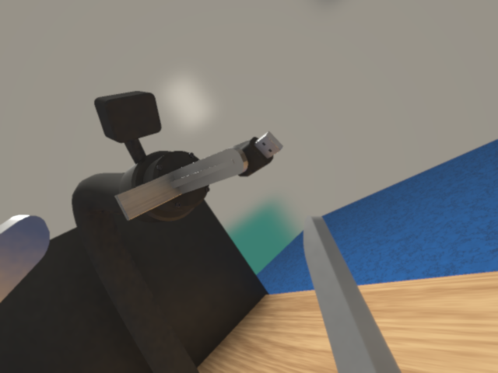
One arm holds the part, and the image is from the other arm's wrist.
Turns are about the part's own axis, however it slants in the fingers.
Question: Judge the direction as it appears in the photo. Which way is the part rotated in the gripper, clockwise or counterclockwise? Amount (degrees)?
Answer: Counterclockwise, 20 degrees
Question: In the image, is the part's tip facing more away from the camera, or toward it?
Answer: Toward
